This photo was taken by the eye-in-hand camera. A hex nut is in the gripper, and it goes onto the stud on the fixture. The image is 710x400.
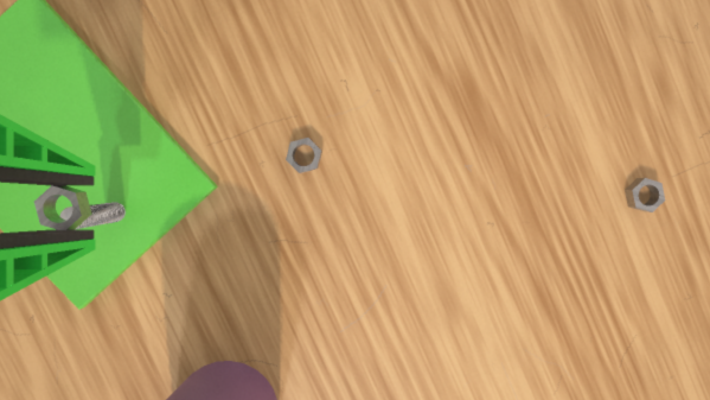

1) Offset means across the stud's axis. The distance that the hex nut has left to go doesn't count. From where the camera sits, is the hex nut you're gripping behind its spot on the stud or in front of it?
In front
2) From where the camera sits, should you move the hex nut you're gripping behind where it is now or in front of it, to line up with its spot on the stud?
Behind
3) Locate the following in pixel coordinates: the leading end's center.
(69, 207)
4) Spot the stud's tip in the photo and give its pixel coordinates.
(70, 218)
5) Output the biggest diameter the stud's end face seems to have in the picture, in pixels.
24 px
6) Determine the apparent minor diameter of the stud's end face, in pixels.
22 px
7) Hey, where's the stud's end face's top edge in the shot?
(68, 207)
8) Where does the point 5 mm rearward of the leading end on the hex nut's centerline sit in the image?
(58, 208)
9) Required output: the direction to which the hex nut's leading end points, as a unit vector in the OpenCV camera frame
[-0.07, -0.08, 0.99]
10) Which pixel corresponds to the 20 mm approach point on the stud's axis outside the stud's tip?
(17, 225)
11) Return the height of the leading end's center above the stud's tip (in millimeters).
5.6 mm
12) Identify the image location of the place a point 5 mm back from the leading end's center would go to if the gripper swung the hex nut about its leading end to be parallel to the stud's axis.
(57, 208)
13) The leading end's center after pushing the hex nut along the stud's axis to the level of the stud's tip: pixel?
(82, 205)
